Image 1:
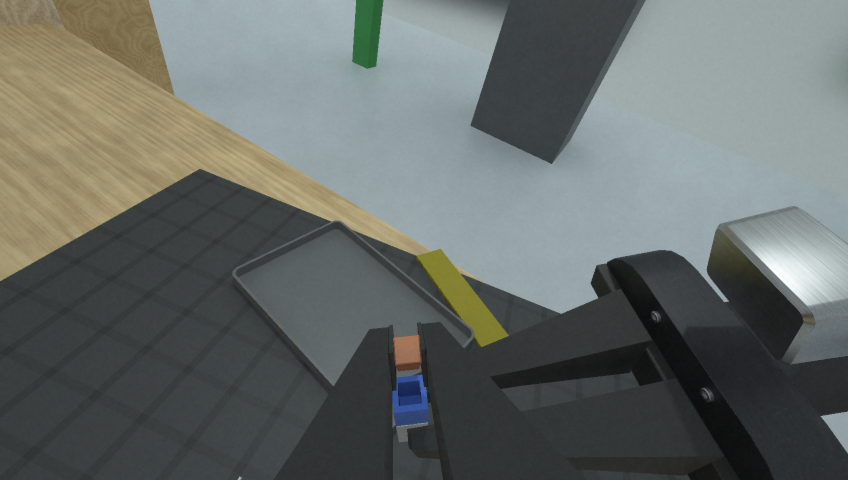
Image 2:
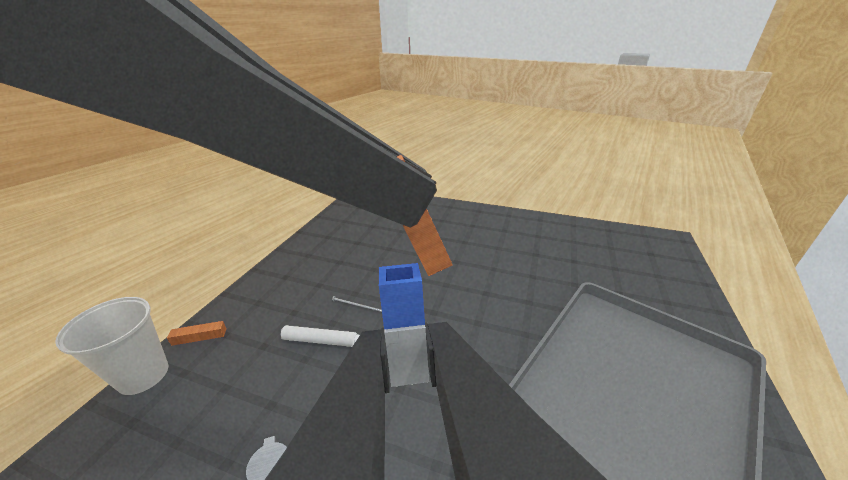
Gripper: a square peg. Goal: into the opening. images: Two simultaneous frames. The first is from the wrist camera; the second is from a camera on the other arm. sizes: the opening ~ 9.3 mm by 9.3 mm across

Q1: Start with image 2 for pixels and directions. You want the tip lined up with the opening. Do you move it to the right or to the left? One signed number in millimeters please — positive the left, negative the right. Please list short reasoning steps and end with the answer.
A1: Tip at (438, 265), opening at (399, 273)
Gap along the axis ≈ 1.6 mm
Pushed straight in, it lands at (439, 269)
Its miss has a component of 39.7 px to the right
Scale that way ≈ 2.92 px/mm
Offset = 39.7 / 2.92 = 13.6 mm
=> +13.6
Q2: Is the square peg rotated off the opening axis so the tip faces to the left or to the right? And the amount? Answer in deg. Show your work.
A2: Tip at (438, 265)
10 mm back along its center line: (426, 241)
If it were straight, that would be at (437, 238)
The difference has a component of 10.6 px to the left
At about 3.02 px/mm, that's 10.6 / 3.02 = 3.5 mm
Its tail end leans asin(3.5 / 10) = 20° that way, so its tip points to the right
=> 20° right
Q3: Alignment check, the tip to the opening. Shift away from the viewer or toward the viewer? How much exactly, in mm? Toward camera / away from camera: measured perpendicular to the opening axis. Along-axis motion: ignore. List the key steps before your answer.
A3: Image 2: tip at (438, 265), opening at (399, 273)
Image 1: tip at (407, 359), opening at (409, 392)
Let g be the gap along the axis, d the offset away from image 2's camera, and s the offset to the right in image 2
s ≈ 13.6 mm
In image 2 it looks 1.3 mm out along the axis: 0.9 g + 0.44 d - 0.03 s = 1.3
In image 1 it looks 0.5 mm across the axis (right is positive): -1.0 d + 0.07 s = 0.5
Solving: g = 1.7 mm, d = 0.5 mm
=> 0.5 mm toward
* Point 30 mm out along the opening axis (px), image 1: (406, 360)
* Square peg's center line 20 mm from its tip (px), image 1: (407, 355)
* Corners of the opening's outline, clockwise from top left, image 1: (397, 382), (419, 380), (421, 403), (398, 406)
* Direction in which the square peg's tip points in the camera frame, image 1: [-0.04, 0.40, 0.92]
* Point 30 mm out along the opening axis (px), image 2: (391, 186)
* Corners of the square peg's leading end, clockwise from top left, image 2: (425, 265), (448, 255), (453, 265), (428, 276)
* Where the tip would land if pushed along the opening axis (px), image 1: (407, 361)
